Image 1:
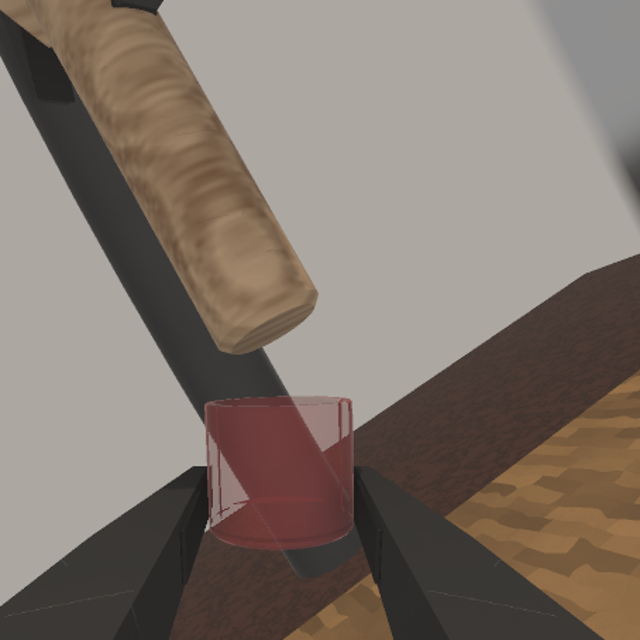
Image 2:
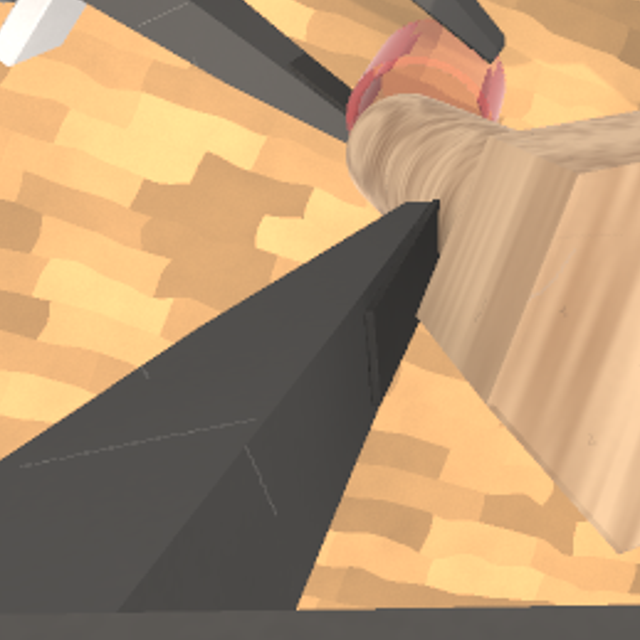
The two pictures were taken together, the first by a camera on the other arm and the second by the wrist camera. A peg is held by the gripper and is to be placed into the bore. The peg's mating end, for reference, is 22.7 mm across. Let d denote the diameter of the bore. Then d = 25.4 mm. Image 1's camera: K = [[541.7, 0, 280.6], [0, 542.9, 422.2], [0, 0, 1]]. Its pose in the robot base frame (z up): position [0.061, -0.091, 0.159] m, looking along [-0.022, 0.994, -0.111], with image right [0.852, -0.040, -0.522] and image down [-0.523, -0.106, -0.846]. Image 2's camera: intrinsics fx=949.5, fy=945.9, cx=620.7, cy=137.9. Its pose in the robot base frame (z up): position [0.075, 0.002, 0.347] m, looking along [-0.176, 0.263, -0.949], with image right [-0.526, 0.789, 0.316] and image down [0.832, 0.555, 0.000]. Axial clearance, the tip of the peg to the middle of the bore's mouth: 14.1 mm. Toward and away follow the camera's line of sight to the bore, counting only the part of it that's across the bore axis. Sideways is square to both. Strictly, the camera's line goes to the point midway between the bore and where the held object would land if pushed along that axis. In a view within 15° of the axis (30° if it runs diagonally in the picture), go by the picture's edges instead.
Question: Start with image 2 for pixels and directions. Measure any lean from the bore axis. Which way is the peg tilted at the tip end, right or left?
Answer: Left
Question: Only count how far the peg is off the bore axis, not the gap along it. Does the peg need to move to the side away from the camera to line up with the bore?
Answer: Yes
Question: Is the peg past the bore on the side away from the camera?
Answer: No
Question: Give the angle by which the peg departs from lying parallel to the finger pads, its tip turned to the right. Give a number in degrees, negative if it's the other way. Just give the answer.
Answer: -25.0
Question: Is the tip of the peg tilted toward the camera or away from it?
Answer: away
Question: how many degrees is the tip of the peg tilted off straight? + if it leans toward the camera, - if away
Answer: -25.3°
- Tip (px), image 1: (273, 330)
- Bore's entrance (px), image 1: (278, 400)
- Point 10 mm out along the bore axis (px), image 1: (277, 351)
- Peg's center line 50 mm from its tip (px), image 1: (155, 120)
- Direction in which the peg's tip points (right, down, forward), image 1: [0.48, 0.87, -0.07]
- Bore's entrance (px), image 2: (419, 125)
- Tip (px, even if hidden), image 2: (405, 151)
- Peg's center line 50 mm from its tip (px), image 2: (484, 202)
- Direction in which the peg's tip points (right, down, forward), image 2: [-0.43, -0.13, 0.89]
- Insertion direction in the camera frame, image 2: [-0.01, -0.42, 0.91]
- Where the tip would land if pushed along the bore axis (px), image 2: (419, 122)
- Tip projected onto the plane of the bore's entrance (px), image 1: (275, 401)
